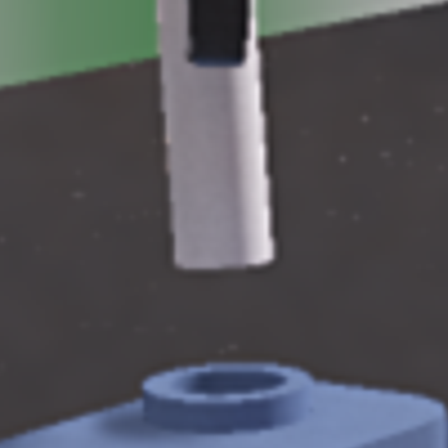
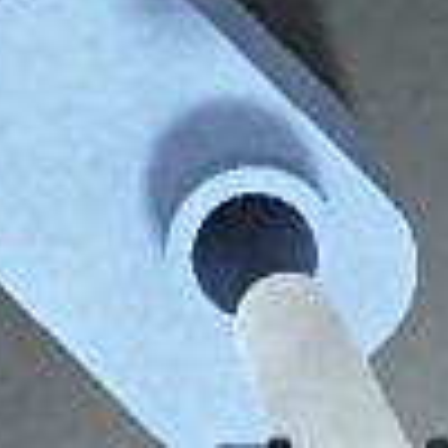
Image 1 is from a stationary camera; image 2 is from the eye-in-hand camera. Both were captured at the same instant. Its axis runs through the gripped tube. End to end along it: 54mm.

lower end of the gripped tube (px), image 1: [223, 261]
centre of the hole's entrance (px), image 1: [227, 382]
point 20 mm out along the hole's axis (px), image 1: [222, 237]
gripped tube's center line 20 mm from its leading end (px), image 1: [213, 114]
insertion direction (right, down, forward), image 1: [0.00, 0.98, 0.19]
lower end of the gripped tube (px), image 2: [287, 327]
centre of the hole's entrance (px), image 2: [254, 256]
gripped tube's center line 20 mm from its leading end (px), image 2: [330, 424]
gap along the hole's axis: 16.5 mm
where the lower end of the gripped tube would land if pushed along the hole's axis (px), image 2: [265, 257]
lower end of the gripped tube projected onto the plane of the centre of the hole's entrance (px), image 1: [227, 380]
